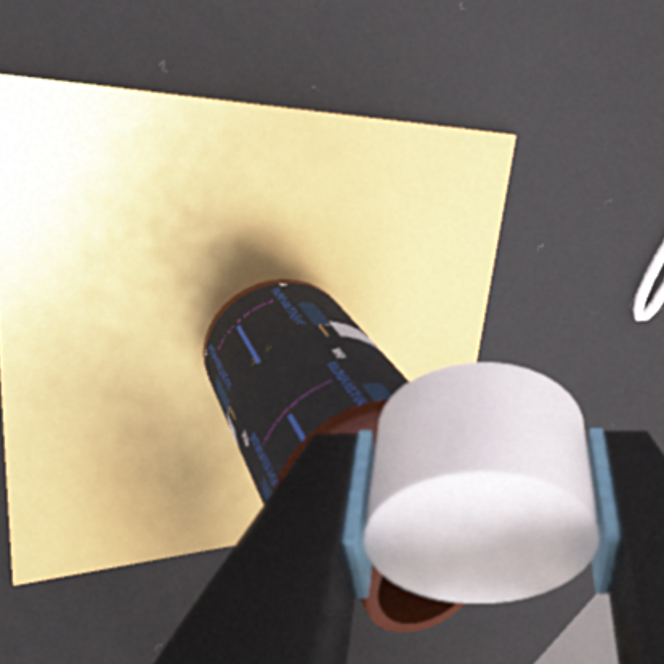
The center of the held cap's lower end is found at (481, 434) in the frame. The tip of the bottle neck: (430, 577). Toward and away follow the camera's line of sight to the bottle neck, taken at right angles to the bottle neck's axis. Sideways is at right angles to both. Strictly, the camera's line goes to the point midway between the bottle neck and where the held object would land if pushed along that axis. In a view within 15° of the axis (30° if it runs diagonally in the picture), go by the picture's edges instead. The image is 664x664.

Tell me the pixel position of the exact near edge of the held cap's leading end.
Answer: (435, 368)
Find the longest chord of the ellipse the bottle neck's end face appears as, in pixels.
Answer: 136 px
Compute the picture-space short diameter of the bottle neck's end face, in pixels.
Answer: 89 px
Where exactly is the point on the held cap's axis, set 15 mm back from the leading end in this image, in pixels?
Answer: (481, 512)
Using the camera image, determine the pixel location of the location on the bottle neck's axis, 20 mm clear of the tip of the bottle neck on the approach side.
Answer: (476, 646)
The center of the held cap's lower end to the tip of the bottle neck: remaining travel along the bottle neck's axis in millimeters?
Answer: 18.3 mm
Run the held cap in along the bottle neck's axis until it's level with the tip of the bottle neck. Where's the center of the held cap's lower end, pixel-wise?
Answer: (433, 384)
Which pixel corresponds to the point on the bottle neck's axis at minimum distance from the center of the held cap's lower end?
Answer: (471, 640)
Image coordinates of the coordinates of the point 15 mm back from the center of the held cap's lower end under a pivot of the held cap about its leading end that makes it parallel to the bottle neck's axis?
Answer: (529, 483)
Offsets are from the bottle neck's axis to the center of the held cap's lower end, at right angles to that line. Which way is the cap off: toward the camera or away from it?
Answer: Toward the camera, 39.3 mm.
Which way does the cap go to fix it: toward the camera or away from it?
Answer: Away from the camera, 39.3 mm.
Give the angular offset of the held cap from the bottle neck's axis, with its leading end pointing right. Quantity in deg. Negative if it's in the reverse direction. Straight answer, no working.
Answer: 32
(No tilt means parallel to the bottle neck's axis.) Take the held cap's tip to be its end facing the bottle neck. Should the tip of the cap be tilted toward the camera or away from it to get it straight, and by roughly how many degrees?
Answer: Away from the camera, 2°
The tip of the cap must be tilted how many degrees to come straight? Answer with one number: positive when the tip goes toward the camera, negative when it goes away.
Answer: -2°
